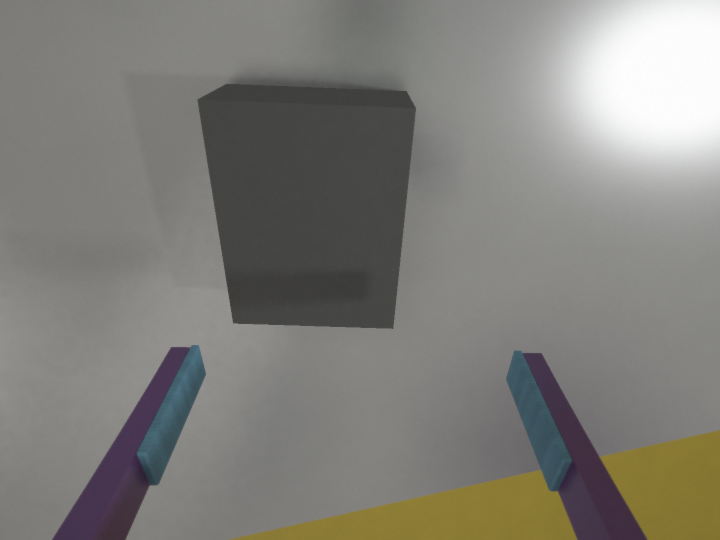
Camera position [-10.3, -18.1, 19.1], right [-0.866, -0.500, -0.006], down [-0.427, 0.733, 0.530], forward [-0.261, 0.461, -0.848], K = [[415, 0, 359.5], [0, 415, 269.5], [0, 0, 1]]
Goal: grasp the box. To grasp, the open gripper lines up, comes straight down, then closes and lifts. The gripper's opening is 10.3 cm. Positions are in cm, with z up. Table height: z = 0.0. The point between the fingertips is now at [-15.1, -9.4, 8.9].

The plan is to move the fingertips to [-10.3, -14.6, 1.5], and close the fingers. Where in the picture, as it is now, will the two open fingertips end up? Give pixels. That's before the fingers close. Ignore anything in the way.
[188, 99] and [447, 104]

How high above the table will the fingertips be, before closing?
1.5 cm

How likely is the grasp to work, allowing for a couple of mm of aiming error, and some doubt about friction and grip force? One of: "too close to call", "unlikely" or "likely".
likely

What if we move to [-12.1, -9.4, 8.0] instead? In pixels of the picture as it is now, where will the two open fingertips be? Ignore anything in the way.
[124, 306] and [431, 311]

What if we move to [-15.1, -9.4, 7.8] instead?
[212, 338] and [500, 343]
